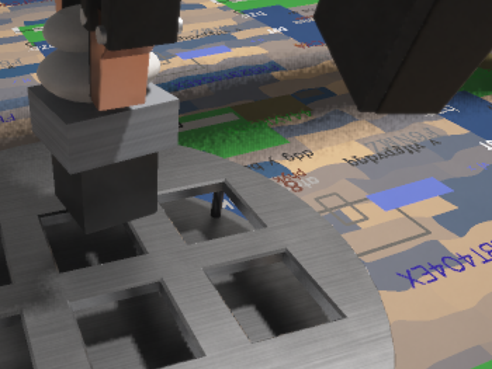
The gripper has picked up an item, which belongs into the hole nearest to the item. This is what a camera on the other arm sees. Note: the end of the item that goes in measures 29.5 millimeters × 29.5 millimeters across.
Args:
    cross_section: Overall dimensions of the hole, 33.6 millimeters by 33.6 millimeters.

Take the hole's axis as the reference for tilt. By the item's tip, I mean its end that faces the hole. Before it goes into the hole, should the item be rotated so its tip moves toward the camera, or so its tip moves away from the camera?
It should be rotated so its tip moves away from the camera.

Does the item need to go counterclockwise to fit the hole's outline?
No

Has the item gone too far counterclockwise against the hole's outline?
Yes

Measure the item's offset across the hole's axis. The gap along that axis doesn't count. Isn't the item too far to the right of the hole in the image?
Yes

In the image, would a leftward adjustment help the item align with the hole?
Yes

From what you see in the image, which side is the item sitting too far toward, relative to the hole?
The right

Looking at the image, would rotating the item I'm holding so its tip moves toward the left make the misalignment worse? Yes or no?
No

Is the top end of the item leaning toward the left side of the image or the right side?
Left side

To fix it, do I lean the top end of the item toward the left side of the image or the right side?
Right side

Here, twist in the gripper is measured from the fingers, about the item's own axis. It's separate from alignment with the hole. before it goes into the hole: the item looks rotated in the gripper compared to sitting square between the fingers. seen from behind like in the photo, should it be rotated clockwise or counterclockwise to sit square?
clockwise

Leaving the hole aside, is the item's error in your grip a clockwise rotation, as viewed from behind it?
No

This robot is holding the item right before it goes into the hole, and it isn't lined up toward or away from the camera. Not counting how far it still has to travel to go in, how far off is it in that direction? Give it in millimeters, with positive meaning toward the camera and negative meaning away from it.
-1.6 mm

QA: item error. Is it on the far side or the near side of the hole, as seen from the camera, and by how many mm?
Far side, 1.6 mm

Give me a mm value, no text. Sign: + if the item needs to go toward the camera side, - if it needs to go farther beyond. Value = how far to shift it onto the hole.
1.6
